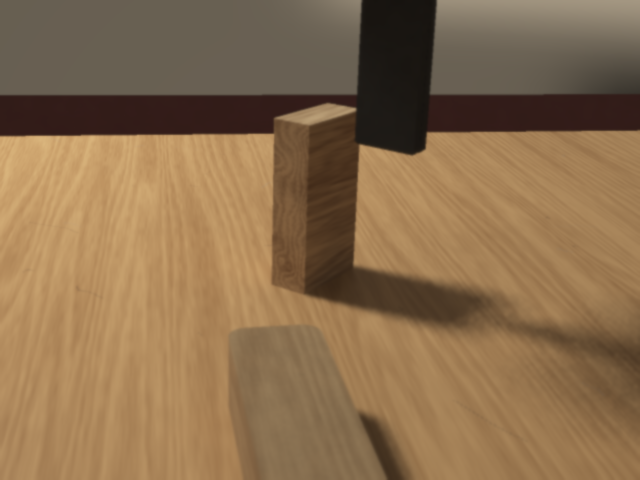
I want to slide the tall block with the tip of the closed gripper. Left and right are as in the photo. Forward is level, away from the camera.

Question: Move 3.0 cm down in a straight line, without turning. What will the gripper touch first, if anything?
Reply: Nothing
